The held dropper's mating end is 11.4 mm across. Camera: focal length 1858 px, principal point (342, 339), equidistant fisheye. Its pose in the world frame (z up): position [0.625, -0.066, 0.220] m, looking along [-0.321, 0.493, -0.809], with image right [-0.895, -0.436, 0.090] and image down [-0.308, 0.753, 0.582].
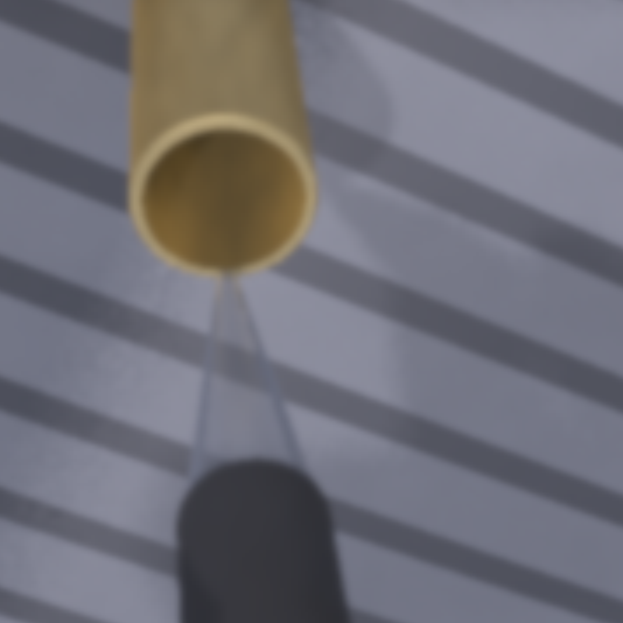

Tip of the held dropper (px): (227, 281)
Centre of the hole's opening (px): (224, 201)
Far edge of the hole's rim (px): (228, 270)
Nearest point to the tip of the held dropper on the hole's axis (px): (224, 207)
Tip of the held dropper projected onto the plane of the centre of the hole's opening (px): (227, 274)

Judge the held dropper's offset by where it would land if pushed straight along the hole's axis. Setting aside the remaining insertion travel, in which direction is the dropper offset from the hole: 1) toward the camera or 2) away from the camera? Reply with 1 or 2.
2

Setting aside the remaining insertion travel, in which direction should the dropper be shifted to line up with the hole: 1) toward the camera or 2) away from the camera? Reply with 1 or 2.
1

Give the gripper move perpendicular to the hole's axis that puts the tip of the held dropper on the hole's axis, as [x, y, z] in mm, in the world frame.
[4.0, -8.2, 0.0]

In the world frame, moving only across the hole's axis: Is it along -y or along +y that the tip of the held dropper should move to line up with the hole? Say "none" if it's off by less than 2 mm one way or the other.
-y

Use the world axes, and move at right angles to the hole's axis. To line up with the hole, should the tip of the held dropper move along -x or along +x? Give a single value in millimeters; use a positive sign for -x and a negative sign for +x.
-4.0

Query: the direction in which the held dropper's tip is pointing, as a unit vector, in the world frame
[-0.07, 0.17, -0.98]

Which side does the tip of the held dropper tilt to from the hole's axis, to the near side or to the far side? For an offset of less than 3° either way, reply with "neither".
Far side

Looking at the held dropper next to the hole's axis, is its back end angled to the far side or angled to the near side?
Near side

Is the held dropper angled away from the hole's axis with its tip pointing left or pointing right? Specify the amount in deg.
1° left

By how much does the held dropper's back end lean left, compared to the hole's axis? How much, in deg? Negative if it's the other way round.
-1

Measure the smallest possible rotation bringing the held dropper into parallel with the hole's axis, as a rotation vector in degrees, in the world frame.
[-10, -4, 0]
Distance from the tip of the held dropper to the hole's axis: 9.1 mm
